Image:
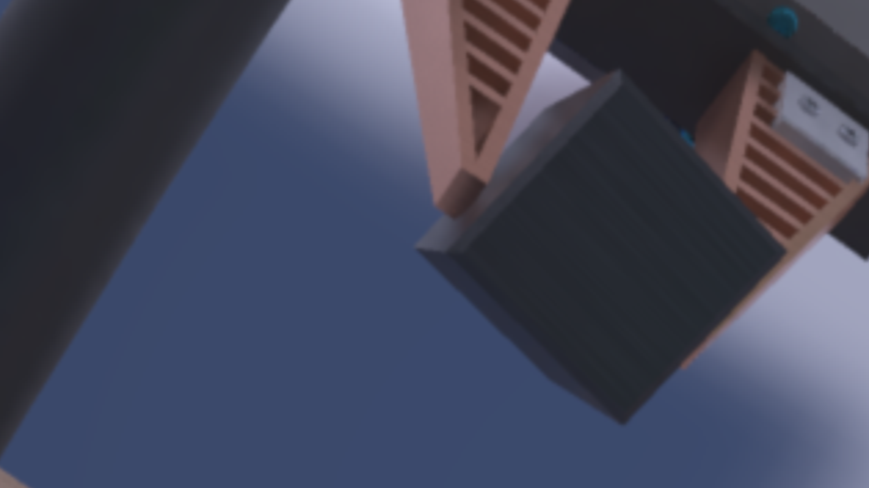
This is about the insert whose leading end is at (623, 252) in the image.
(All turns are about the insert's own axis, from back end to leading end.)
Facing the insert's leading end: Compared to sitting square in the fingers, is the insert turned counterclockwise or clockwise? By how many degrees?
clockwise, 12 deg
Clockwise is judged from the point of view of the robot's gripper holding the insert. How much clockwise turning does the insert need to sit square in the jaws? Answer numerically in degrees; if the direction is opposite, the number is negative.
12
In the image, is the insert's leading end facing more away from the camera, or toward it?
toward
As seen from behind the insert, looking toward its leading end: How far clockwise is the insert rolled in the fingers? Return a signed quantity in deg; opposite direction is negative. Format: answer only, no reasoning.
-12
